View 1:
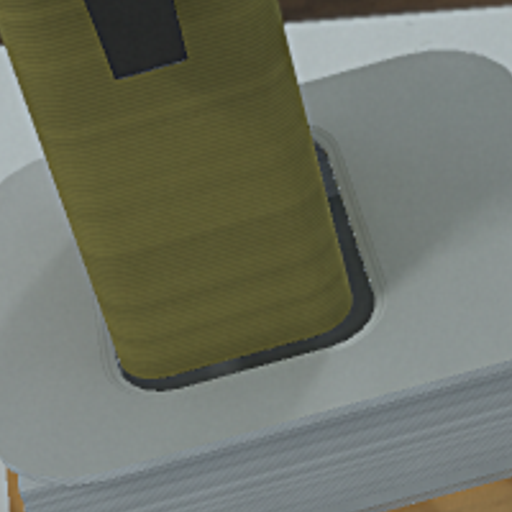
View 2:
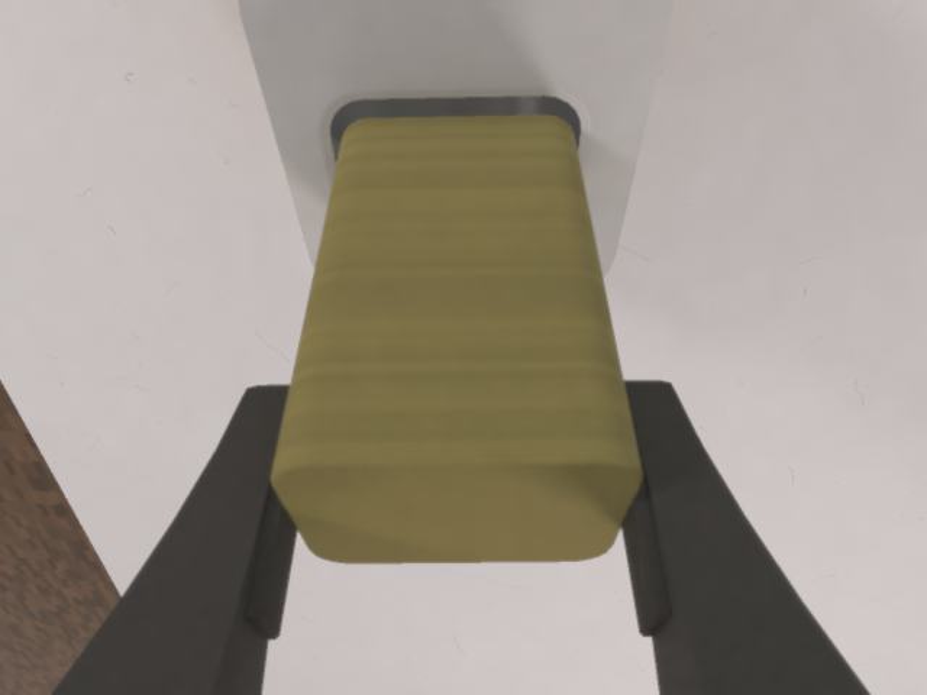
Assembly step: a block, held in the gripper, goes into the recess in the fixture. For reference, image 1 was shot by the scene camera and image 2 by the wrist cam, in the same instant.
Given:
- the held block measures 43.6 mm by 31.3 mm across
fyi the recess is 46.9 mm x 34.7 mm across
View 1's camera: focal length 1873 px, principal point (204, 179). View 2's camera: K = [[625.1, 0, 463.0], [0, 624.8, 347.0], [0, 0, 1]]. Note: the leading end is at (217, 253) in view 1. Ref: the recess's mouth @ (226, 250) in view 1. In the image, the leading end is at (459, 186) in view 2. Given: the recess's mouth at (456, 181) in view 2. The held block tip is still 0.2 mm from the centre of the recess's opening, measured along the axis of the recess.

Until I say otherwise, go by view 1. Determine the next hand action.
Shift the block 1.2 mm right. Then push it straight in.
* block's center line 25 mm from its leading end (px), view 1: (173, 109)
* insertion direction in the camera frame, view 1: [0.23, 0.77, 0.60]
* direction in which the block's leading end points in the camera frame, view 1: [0.23, 0.77, 0.60]
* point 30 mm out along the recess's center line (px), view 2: (456, 290)
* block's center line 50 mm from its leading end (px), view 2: (458, 392)
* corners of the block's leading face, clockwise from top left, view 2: (339, 119), (575, 115), (558, 242), (363, 245)
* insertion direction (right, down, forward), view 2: [0.00, -0.78, 0.63]
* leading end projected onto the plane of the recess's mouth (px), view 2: (459, 186)
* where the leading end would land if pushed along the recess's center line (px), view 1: (218, 254)
